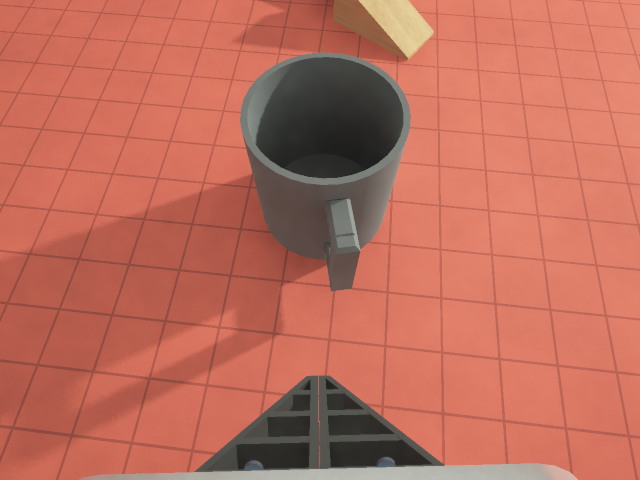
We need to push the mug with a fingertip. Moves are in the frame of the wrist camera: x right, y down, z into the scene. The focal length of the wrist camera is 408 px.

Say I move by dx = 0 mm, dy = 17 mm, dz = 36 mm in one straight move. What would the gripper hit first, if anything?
Nothing

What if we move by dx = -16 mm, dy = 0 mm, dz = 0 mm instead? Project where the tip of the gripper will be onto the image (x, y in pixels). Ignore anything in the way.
(280, 381)

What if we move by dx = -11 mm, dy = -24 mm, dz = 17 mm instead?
(293, 316)

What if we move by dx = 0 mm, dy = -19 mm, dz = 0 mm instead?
(317, 335)

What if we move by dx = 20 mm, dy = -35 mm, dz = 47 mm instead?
(357, 283)

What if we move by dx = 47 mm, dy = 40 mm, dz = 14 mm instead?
(424, 460)

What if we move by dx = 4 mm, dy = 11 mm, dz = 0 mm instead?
(329, 408)

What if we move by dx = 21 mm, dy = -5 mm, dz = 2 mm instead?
(369, 367)

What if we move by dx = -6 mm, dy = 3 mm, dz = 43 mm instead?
(307, 359)
